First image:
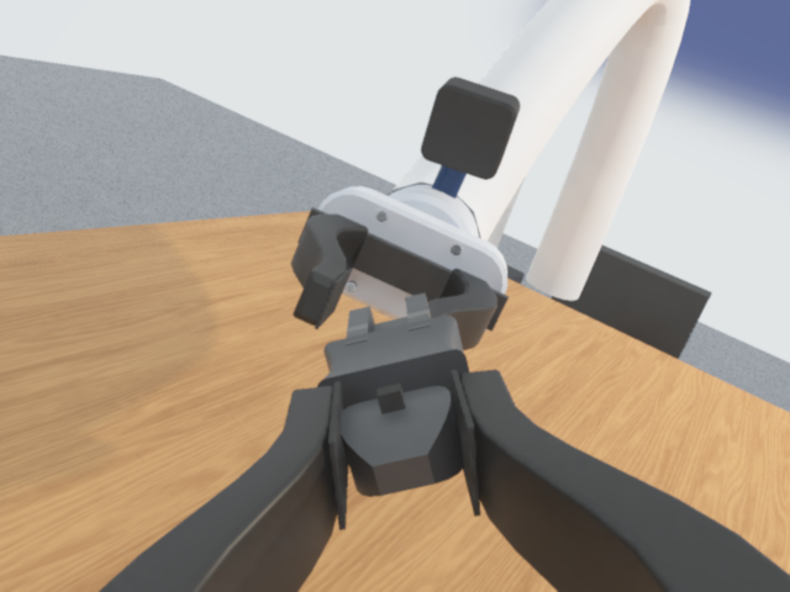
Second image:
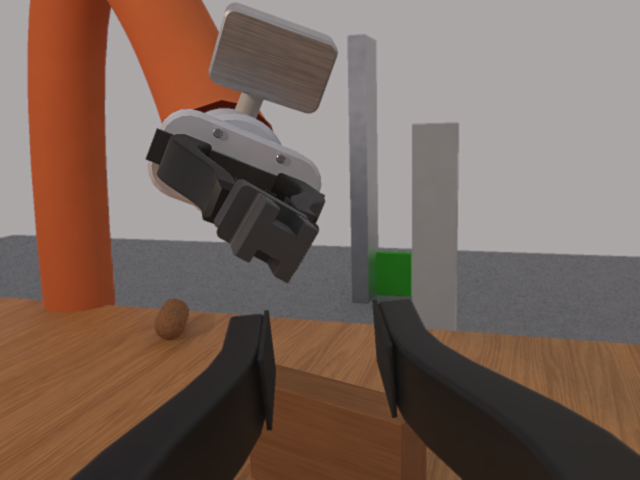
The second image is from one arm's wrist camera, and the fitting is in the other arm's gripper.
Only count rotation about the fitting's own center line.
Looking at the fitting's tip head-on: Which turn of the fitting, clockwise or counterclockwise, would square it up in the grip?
counterclockwise
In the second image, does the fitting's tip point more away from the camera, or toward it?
toward
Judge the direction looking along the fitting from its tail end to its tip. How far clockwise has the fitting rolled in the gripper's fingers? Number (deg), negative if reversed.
-8.4
